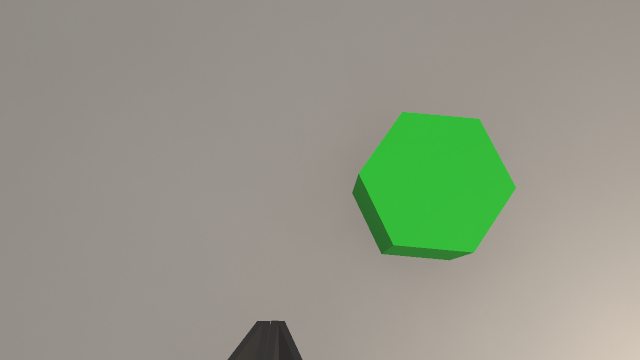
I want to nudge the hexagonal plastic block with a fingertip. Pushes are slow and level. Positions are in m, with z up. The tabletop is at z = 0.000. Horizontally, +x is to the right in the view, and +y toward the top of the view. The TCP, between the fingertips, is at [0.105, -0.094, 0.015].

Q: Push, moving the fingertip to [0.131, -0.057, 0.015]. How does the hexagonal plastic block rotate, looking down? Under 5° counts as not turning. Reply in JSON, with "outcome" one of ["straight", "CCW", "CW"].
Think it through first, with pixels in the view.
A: The push goes from [271, 348] to [382, 191].
In the view, it goes mostly up.
The center of mass is at [427, 190].
The push's line passes left of the center of mass.
Pushing up, left of the center of mass, turns it clockwise.
Answer: {"outcome": "CW"}
